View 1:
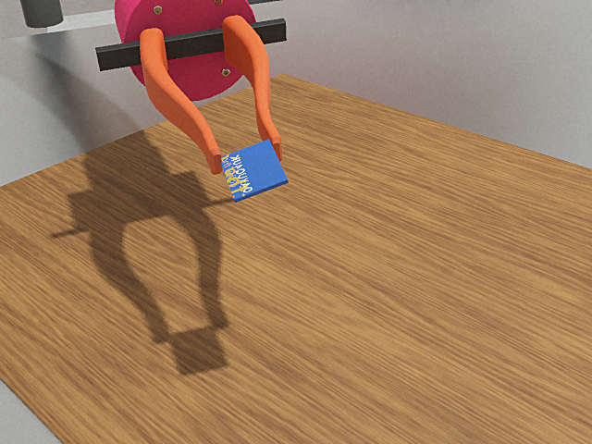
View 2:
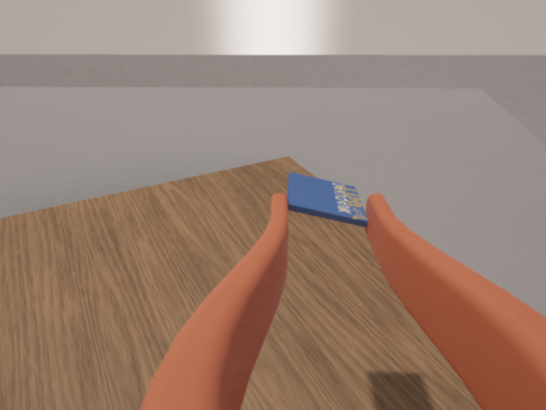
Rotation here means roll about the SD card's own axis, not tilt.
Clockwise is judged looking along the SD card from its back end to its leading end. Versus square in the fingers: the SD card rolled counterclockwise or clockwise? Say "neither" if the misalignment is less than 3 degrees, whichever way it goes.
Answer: clockwise
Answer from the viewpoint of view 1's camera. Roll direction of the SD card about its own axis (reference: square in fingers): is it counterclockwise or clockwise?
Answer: counterclockwise
